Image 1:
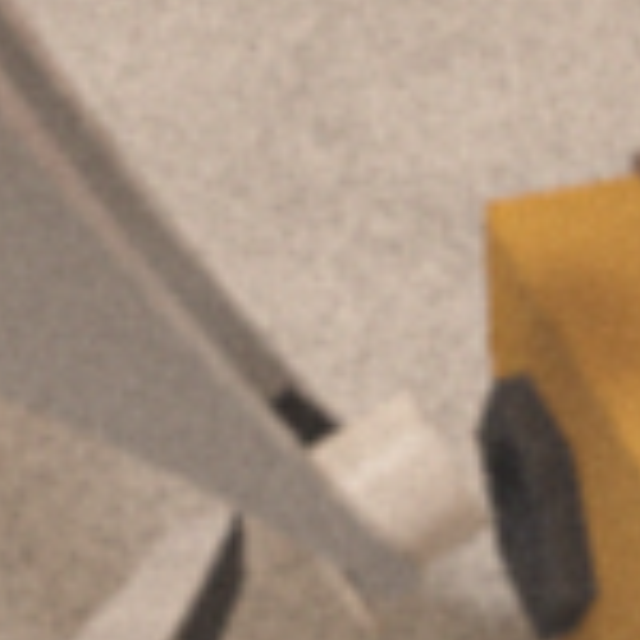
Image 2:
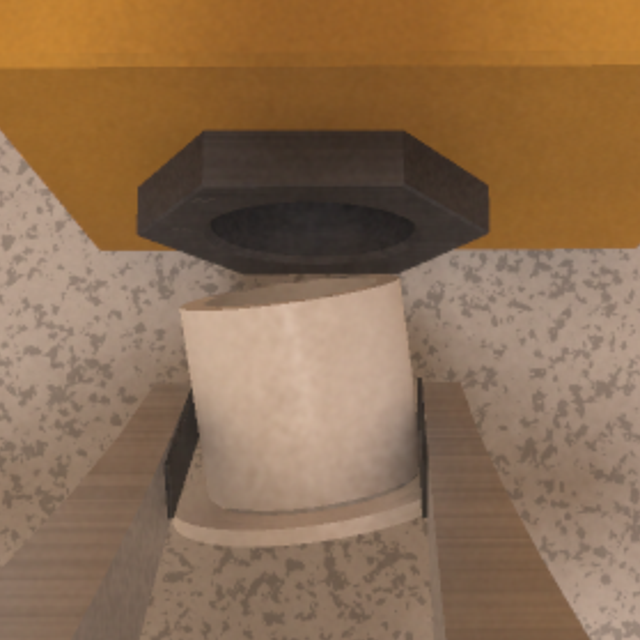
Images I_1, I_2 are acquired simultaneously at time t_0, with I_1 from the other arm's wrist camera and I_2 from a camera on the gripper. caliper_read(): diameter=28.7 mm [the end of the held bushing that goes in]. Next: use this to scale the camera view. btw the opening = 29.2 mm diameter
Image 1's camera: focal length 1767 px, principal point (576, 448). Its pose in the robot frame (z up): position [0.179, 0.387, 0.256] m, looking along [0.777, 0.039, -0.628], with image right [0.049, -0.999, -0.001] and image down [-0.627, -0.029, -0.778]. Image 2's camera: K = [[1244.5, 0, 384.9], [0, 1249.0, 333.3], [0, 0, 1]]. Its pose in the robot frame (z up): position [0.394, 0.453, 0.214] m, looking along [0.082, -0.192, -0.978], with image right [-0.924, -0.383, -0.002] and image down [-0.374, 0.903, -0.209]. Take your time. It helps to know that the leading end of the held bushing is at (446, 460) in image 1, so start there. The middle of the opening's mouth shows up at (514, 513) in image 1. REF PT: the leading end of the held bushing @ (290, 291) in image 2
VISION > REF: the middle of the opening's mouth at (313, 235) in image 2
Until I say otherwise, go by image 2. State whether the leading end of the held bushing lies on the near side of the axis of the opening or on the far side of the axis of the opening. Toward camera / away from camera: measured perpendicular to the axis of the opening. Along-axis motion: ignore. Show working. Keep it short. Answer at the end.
Image 2: leading end at (290, 291), opening at (313, 235)
Image 1: leading end at (446, 460), opening at (514, 513)
Let g be the gap along the axis, d the offset away from image 2's camera, and s the offset to the right in image 2
s ≈ -3.0 mm
In image 2 it looks 7.2 mm out along the axis: 0.96 g + 0.28 d = 7.2
In image 1 it looks -12.1 mm across the axis (down is positive): 0.69 d + 0.72 s = -12.1
Solving: g = 11.7 mm, d = -14.4 mm
Answer: near side
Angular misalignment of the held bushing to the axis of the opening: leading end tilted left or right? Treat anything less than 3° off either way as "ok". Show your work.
Leading end at (290, 291)
20 mm back along its center line: (311, 441)
If it were straight, that would be at (288, 445)
The difference has a component of 22.9 px right
At about 7.74 px/mm, that's 22.9 / 7.74 = 3.0 mm
Its rear end leans asin(3.0 / 20) = 9° that way, so its leading end points left
Answer: left
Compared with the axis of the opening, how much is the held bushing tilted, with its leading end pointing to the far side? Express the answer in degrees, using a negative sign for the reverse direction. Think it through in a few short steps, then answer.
If it were straight, the held bushing would be seen about 76° from end-on
It's seen about 95° from end-on
Its rear end leans 95 - 76 = 19° to the far side, so its leading end points to the near side
Answer: -19
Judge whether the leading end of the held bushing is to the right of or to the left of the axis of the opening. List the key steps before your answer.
Leading end at (290, 291), opening at (313, 235)
Gap along the axis ≈ 11.8 mm
Pushed straight in, it lands at (291, 204)
Its miss has a component of 22.0 px left
Scale that way ≈ 7.28 px/mm
Offset = 22.0 / 7.28 = 3.0 mm
Answer: left
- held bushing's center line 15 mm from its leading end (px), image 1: (374, 506)
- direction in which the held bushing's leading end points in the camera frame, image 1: [0.83, -0.54, 0.12]
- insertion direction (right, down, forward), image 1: [0.94, -0.22, 0.27]
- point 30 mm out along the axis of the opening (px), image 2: (311, 445)
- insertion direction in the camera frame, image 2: [0.00, -0.98, 0.21]
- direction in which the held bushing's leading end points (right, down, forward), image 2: [-0.13, -0.98, -0.14]
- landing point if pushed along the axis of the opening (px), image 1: (509, 446)
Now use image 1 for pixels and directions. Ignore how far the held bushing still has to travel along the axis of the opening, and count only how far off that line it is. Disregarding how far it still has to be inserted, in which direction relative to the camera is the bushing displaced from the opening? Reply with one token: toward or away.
toward
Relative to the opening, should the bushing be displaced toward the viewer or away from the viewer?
Away from the viewer
